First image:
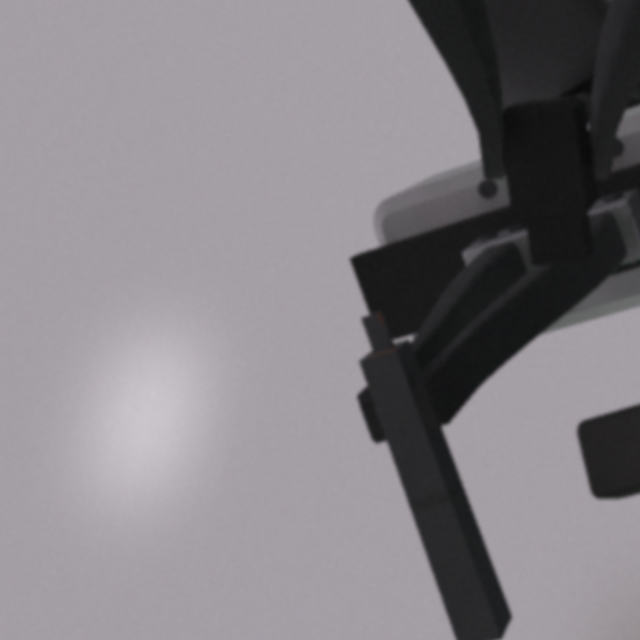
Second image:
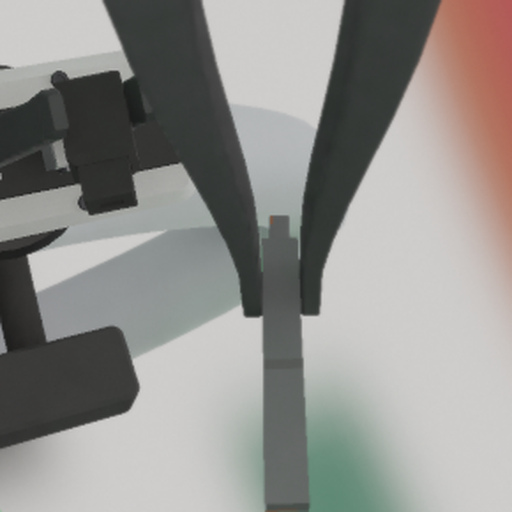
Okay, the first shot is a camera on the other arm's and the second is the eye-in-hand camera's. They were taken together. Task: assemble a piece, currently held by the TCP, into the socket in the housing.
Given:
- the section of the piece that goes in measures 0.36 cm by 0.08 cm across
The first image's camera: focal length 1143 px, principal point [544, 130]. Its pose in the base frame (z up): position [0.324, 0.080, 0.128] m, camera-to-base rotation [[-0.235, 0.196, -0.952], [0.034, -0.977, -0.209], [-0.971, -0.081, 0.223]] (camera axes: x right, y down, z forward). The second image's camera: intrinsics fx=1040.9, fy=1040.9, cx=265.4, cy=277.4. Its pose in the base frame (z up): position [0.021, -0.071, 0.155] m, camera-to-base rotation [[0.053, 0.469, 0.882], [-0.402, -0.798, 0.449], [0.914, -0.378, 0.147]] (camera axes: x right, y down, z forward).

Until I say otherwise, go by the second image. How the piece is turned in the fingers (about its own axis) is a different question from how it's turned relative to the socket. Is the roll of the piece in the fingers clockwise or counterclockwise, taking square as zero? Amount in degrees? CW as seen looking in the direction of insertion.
Can't tell exactly from this view: somewhere between 24.0° clockwise and 13.0° counterclockwise. I'd look again from closer, or from another side.
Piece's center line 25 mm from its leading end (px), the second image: [282, 351]
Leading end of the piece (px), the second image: [279, 216]
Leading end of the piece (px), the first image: [371, 314]
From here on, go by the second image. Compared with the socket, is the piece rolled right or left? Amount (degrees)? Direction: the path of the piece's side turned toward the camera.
Hard to tell from this view: somewhere between 15.0° left and 22.0° right. A closer look or another angle would help.
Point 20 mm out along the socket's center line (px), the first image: [582, 388]
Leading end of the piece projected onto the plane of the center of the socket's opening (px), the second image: [274, 200]
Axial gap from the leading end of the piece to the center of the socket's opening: 3 mm
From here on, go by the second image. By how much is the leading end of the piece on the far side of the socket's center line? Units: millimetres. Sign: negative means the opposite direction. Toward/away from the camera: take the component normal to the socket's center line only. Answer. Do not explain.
11
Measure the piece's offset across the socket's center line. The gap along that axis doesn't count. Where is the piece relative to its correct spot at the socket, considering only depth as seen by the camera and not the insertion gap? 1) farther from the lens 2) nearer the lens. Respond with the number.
1
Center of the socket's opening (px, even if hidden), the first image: [563, 259]
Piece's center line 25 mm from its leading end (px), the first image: [428, 472]
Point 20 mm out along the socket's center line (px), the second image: [131, 313]
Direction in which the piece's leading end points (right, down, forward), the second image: [-0.02, -0.91, 0.41]
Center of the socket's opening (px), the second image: [111, 204]
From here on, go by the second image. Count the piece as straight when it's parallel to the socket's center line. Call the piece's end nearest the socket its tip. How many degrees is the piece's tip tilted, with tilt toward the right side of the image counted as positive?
11.6°
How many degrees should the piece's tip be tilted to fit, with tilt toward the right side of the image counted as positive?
-11.6°
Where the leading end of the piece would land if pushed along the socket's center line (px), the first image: [367, 292]
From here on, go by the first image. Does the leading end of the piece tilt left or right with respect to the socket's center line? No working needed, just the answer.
Left
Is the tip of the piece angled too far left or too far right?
Too far left
